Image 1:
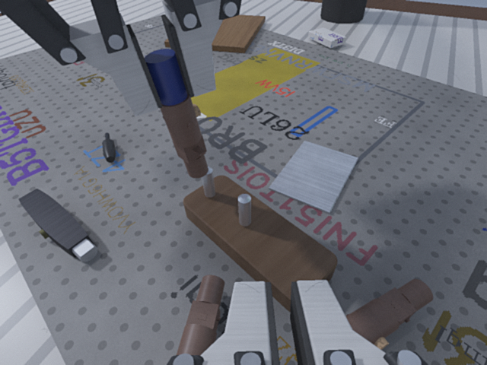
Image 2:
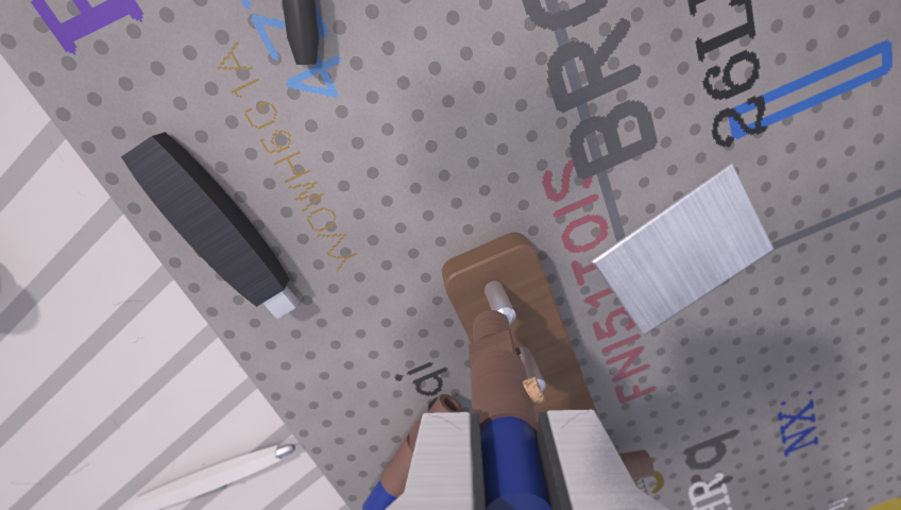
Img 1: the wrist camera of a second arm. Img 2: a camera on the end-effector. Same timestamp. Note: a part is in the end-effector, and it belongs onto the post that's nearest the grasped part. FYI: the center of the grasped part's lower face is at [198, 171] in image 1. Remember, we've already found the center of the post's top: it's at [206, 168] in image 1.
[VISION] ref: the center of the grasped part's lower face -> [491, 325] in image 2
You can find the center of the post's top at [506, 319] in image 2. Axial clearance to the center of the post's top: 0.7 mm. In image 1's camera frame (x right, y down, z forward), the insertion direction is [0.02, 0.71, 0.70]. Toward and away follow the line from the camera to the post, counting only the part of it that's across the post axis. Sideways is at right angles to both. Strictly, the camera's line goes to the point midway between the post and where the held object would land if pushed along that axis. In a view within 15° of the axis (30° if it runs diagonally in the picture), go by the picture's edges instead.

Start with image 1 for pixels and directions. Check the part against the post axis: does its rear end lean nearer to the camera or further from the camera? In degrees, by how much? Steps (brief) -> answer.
If it were straight, the part would be seen about 48° from end-on
It's seen about 47° from end-on
Its rear end leans 48 - 47 = 1° nearer to the camera, so its leading end points further from the camera
Answer: 1 degree nearer
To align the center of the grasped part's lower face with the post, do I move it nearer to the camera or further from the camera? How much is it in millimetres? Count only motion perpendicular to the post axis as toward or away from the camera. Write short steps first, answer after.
Image 1: leading end at [198, 171], post at [206, 168]
Image 2: leading end at [491, 325], post at [506, 319]
Let g be the gap along the axis, d the offset away from image 1's camera, and s the offset to the right in image 1
s ≈ -4.5 mm
In image 1 it looks -1.0 mm out along the axis: 0.75 g + 0.66 d + 0.01 s = -1.0
In image 2 it looks 0.0 mm out along the axis: 0.55 g - 0.71 d + 0.44 s = 0.0
Solving: g = 0.7 mm, d = -2.2 mm
Answer: 2.2 mm further
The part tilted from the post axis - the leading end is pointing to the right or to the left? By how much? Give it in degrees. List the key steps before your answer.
Leading end at [198, 171]
50 mm back along its center line: [170, 88]
If it were straight, that would be at [183, 84]
The difference has a component of 13.1 px to the left
At about 2.41 px/mm, that's 13.1 / 2.41 = 5.4 mm
Its rear end leans asin(5.4 / 50) = 6° that way, so its leading end points to the right
Answer: 6 degrees right
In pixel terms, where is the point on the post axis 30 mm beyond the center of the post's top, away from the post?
[199, 121]
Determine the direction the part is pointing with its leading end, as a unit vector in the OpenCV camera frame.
[0.13, 0.68, 0.73]
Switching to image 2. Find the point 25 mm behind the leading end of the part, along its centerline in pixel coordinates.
[498, 378]
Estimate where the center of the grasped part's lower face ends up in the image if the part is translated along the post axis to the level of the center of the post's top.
[490, 324]
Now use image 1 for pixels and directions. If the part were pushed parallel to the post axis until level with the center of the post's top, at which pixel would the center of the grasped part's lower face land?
[198, 172]
